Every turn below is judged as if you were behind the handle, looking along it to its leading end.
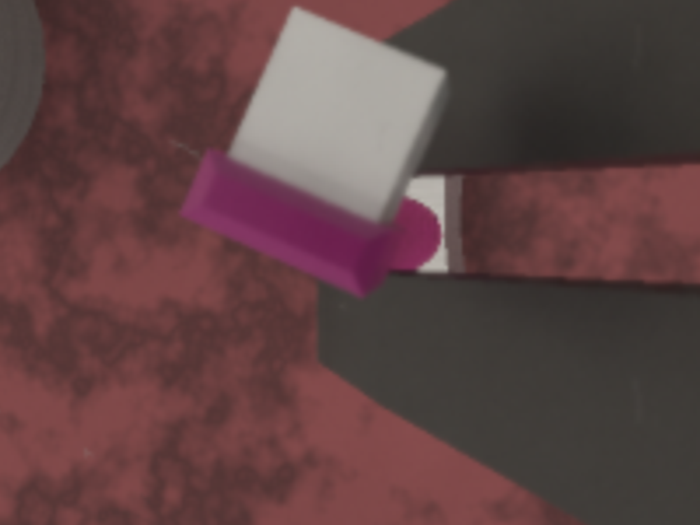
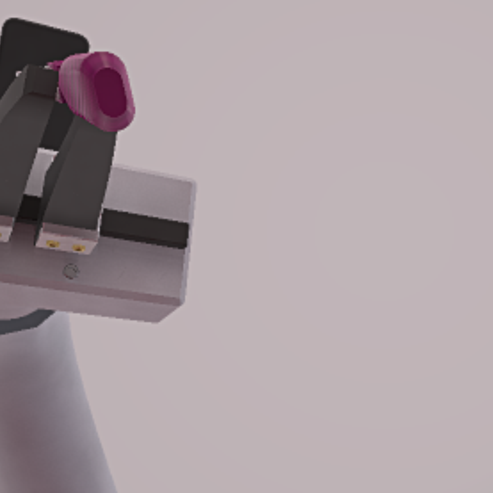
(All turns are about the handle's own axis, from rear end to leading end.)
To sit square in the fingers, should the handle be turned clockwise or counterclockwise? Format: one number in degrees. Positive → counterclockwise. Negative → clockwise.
+24
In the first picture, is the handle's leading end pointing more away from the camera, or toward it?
Away
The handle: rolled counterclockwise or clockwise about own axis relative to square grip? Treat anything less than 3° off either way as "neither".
Clockwise
